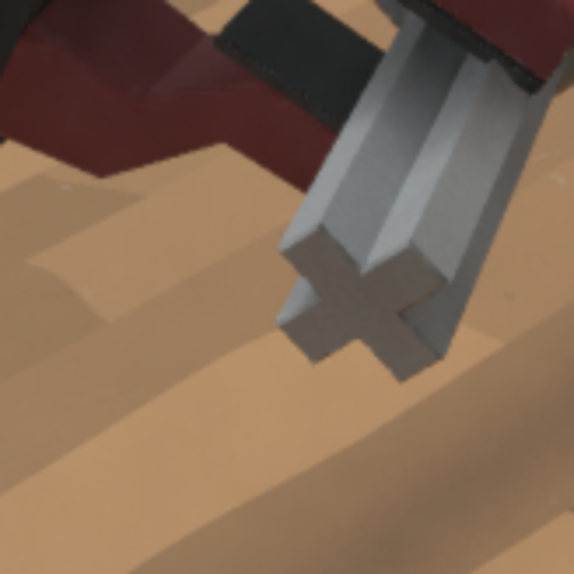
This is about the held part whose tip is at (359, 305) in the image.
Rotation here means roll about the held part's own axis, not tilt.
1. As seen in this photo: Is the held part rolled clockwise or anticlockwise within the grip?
clockwise

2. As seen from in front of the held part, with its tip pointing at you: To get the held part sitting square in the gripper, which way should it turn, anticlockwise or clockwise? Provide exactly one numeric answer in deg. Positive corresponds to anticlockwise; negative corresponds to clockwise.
21
